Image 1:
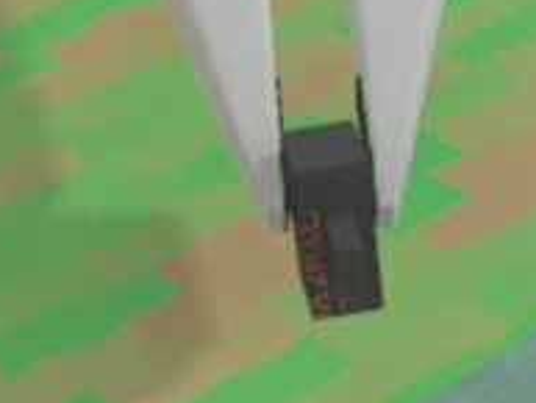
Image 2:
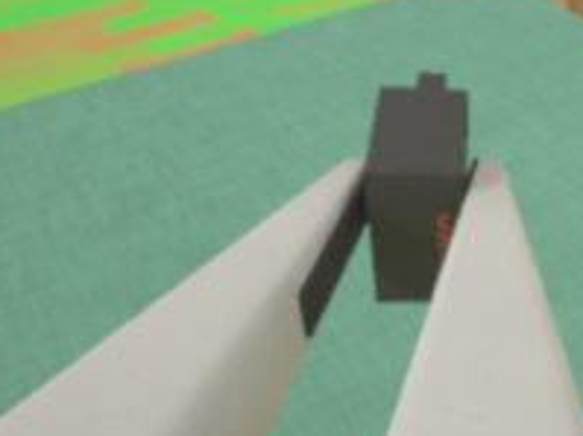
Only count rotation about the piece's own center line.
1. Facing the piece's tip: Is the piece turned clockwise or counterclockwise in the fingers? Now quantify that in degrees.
7° counterclockwise
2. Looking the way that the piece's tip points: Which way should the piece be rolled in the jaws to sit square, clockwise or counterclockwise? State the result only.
counterclockwise
